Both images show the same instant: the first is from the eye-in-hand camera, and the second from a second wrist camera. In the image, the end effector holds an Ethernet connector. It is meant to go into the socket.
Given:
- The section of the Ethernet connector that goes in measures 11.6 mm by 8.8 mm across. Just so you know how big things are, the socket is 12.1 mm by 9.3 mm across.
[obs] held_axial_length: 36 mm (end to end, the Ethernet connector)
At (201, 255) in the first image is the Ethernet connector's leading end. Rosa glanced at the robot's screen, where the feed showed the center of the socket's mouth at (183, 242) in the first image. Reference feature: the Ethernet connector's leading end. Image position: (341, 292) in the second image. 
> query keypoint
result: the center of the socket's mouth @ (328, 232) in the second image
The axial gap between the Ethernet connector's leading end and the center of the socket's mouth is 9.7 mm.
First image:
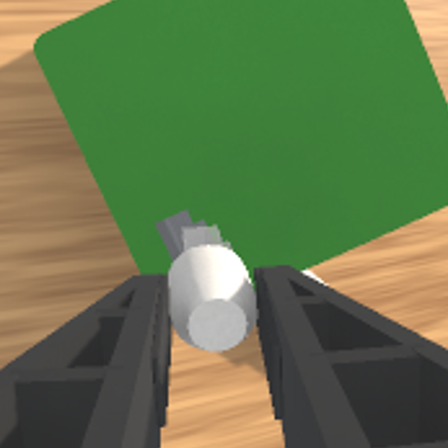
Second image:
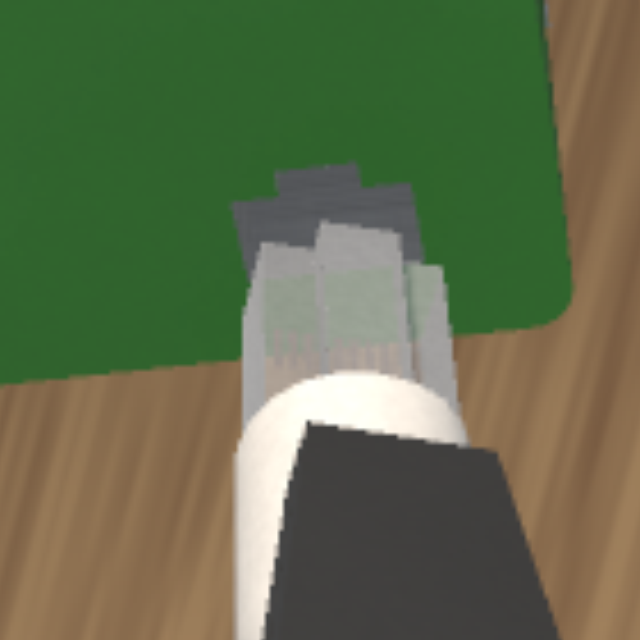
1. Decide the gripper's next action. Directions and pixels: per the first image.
Tilt the Ethernet connector's back end 3 degrees left, pivoting on its tip. Twist it 21 degrees counterclockwise, as seen from its back end. Move the Ethernet connector 0.0036 m left. Then push it straight in.
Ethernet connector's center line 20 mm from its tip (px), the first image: (209, 290)
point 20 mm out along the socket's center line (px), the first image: (182, 271)
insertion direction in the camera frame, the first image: [0.01, -0.21, 0.98]
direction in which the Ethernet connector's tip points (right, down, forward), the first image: [-0.05, -0.23, 0.97]
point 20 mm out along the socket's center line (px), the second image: (326, 450)
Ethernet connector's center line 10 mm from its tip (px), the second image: (348, 399)
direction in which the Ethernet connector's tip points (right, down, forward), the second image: [-0.04, -0.52, 0.85]
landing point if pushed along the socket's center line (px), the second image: (341, 192)
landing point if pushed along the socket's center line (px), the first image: (201, 242)
